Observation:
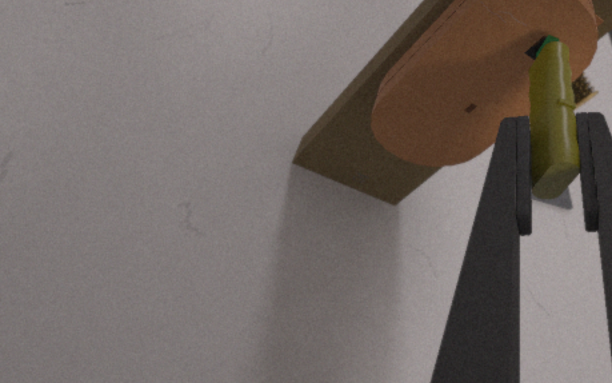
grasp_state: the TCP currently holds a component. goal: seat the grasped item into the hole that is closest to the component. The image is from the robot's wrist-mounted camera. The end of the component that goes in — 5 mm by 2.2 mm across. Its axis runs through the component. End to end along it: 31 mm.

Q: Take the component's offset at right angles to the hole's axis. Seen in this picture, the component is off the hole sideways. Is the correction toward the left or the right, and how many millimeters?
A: Toward the left, 2 mm

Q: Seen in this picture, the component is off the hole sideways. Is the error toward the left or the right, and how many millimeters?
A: Toward the right, 2 mm

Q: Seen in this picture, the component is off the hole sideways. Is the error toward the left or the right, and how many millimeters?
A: Toward the right, 2 mm

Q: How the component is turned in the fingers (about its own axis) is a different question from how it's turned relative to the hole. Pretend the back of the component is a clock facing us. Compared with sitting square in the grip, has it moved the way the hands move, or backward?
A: It has moved the way the hands move, 30°.

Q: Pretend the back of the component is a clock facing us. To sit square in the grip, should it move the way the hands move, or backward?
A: It should move backward, 30°.

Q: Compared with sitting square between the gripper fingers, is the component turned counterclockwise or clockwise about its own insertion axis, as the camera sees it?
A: Clockwise

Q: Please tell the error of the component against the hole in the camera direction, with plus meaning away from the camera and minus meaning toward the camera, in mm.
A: -1 mm

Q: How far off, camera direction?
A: 1 mm too close to the camera.

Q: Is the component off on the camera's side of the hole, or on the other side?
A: the camera's side

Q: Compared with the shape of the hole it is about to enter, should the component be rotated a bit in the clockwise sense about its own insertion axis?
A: Yes
